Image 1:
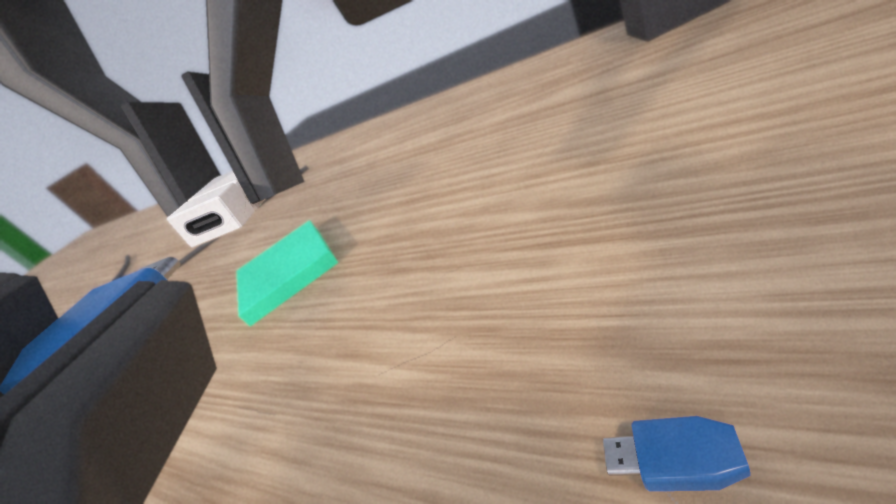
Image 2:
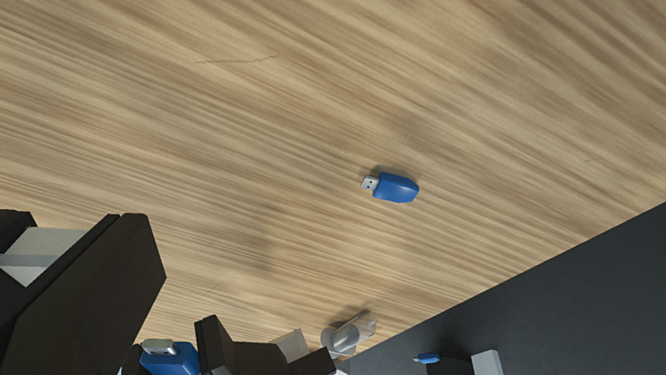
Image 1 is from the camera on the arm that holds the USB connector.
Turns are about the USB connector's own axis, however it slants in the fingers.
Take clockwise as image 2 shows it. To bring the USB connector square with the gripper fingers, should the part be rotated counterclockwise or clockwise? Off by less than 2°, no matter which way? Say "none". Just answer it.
counterclockwise

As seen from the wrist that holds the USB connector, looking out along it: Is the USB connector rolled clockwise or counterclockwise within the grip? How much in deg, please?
counterclockwise, 25°

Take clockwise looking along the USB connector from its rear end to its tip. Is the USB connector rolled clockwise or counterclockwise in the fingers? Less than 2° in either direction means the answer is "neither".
counterclockwise

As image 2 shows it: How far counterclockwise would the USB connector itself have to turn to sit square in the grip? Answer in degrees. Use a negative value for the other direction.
+25

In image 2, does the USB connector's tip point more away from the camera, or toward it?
toward
